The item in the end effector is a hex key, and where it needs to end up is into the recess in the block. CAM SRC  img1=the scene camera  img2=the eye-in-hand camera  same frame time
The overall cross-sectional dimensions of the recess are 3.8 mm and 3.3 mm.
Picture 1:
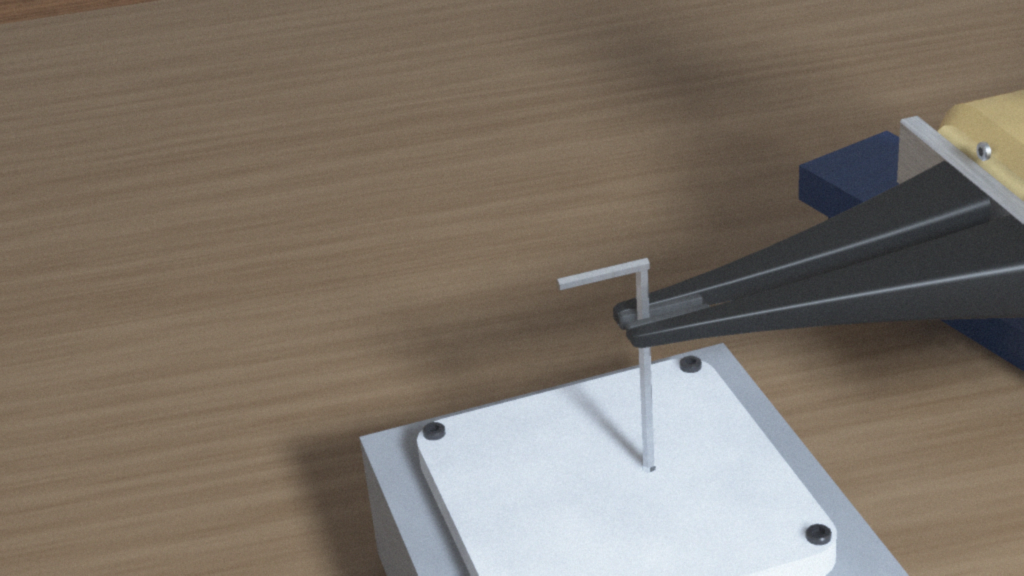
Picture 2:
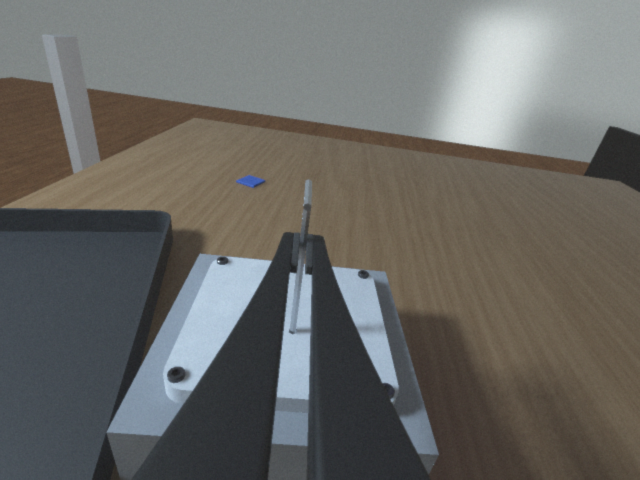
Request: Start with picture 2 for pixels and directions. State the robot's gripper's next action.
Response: It's lined up and straight, so push it straight in.
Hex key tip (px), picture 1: (648, 464)
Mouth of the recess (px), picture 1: (648, 467)
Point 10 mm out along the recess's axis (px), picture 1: (647, 436)
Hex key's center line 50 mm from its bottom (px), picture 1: (642, 300)
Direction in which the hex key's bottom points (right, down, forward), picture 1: [0.07, 0.84, 0.53]
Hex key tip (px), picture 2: (292, 329)
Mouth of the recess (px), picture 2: (292, 331)
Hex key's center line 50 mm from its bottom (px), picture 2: (304, 230)
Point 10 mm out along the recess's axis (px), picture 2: (295, 313)
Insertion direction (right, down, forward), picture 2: [-0.12, 0.86, 0.50]
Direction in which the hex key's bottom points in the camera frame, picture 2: [-0.12, 0.86, 0.50]
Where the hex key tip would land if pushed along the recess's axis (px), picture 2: (292, 331)
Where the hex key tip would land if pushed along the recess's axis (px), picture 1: (649, 468)
